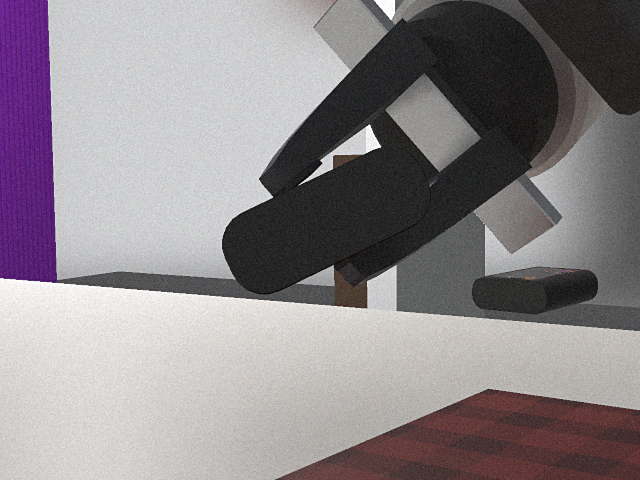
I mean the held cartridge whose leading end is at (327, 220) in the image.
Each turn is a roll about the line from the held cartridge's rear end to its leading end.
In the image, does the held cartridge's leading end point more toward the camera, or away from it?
toward
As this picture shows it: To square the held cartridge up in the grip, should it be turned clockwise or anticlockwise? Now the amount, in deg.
anticlockwise, 16 degrees
